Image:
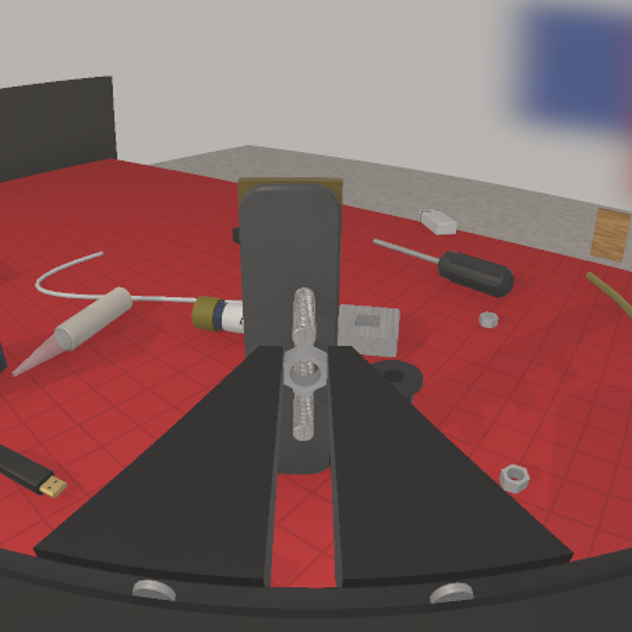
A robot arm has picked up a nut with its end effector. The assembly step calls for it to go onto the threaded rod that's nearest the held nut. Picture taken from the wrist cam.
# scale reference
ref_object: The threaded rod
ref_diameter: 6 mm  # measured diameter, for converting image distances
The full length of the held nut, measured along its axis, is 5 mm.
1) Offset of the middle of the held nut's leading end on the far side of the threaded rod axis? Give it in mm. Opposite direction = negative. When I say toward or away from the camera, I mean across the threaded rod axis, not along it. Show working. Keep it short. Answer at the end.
Leading end at (305, 362), threaded rod at (304, 338)
Gap along the axis ≈ 9.9 mm
Pushed straight on, it lands at (305, 340)
Its miss has a component of 2.5 px farther from the camera
Scale that way ≈ 3.47 px/mm
Offset = 2.5 / 3.47 = 0.7 mm
Answer: 0.7
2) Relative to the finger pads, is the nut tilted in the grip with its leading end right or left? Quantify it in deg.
1° right
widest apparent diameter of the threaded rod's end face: 23 px
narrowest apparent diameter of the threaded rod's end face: 20 px
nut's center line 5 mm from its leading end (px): (305, 373)
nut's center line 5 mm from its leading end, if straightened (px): (305, 374)
